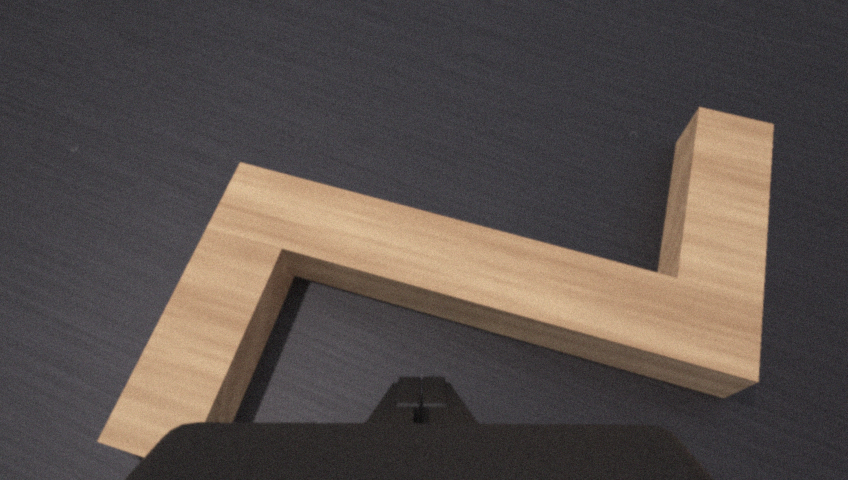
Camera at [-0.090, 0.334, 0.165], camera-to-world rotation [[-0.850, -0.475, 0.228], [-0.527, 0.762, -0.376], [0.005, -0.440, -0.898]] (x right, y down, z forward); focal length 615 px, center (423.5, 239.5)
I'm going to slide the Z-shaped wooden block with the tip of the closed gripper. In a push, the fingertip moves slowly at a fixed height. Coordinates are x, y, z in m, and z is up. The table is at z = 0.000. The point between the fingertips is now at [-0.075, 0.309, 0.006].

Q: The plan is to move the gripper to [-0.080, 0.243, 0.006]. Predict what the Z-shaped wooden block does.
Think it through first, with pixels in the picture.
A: The push goes from [421, 411] to [557, 225].
In the picture, it goes mostly up.
The center of mass is at [474, 276]. Projected to the push's height, it's at [474, 281].
The push's line passes right of the center of mass.
Pushing up, right of the center of mass, turns it counterclockwise.
Answer: It slides, and turns counterclockwise by about 15° (seen from above).

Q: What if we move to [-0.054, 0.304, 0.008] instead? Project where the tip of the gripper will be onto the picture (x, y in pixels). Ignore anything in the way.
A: [363, 350]

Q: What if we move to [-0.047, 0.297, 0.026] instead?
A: [351, 289]
